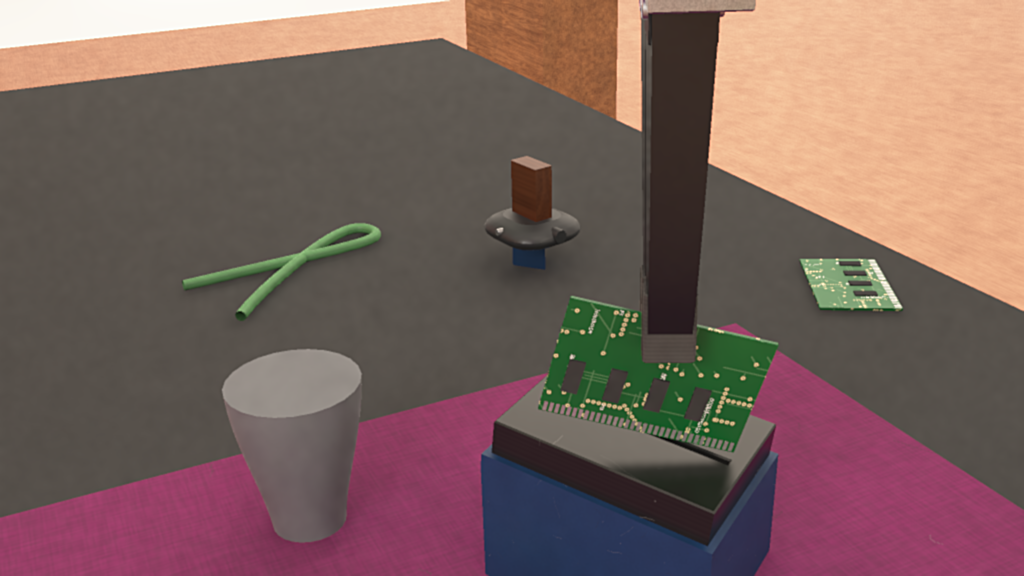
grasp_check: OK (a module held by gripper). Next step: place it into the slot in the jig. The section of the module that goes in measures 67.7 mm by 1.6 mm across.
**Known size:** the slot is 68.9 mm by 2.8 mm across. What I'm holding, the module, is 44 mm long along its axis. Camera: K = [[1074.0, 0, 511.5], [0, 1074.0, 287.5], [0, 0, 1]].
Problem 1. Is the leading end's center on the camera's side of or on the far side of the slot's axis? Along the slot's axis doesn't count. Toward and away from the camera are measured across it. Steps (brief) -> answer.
Leading end at (636, 430), slot at (635, 425)
Gap along the axis ≈ 7.4 mm
Pushed straight in, it lands at (633, 448)
Its miss has a component of 22.5 px towards the camera
Scale that way ≈ 1.69 px/mm
Offset = 22.5 / 1.69 = 13.3 mm
=> Camera's side
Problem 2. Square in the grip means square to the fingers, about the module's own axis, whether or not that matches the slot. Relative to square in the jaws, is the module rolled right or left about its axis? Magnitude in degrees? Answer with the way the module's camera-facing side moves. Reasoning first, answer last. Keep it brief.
Across its leading end, its midline runs from (541, 409) to (729, 450)
Square in the fingers, that would run from (541, 408) to (729, 451)
So it's rolled about 0°
=> 0°
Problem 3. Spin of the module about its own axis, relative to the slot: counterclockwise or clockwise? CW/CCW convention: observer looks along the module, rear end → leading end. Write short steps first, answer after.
Across its leading end, its midline runs from (541, 409) to (729, 450)
Matched to the slot, that would run from (553, 385) to (723, 477)
So it's rolled about 28° counterclockwise
=> Counterclockwise
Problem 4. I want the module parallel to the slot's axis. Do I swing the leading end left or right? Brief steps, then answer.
Leading end at (636, 430)
20 mm back along its center line: (653, 382)
If it were straight, that would be at (644, 380)
The difference has a component of 9.3 px right
At about 3.1 px/mm, that's 9.3 / 3.1 = 3.0 mm
Its rear end leans asin(3.0 / 20) = 9° that way, so its leading end points left
=> Right
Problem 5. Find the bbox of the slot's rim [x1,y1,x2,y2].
[548, 390, 729, 463]
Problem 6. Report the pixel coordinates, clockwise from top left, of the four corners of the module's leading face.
(541, 407), (729, 449), (729, 452), (541, 410)
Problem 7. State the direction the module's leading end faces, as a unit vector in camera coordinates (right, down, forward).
[-0.22, 0.84, 0.49]
